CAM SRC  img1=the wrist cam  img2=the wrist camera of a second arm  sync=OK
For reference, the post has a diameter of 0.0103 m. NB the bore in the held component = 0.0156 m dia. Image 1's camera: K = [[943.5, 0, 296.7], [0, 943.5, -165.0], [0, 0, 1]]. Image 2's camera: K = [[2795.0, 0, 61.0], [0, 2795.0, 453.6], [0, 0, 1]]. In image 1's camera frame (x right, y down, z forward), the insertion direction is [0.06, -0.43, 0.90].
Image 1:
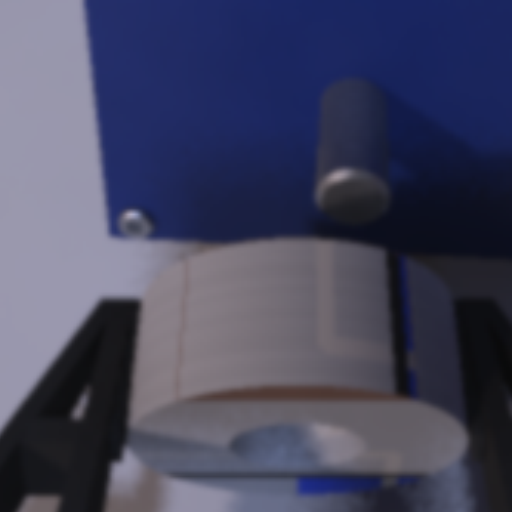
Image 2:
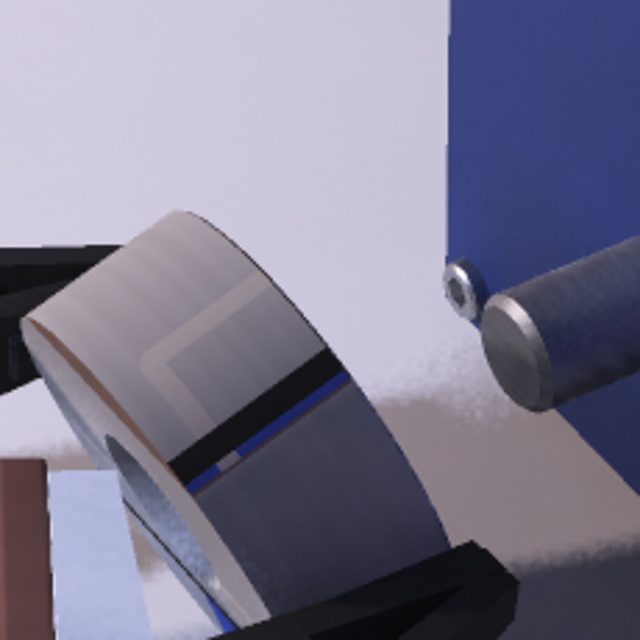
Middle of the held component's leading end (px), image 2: (311, 403)

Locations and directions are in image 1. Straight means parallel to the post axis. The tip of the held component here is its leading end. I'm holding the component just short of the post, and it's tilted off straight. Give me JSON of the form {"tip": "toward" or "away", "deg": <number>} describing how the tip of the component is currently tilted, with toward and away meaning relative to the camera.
{"tip": "toward", "deg": 16}

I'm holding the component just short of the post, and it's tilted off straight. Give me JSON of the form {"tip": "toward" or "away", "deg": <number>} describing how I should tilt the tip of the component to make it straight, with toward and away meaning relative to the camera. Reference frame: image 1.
{"tip": "away", "deg": 16}
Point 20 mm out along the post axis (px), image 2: (295, 447)
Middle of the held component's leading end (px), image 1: (297, 308)
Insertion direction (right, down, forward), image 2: [0.89, -0.37, 0.27]

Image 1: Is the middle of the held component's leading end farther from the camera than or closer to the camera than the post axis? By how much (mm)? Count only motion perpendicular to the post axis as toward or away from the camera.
Farther, 3 mm

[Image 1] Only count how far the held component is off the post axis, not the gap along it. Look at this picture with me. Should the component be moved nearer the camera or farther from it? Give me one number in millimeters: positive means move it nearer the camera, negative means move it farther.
+3 mm
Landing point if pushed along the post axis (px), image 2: (463, 339)
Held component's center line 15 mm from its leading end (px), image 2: (164, 510)
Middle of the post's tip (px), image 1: (352, 201)
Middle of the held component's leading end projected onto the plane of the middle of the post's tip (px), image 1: (303, 215)
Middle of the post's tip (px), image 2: (510, 357)
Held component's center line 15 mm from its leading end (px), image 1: (297, 444)
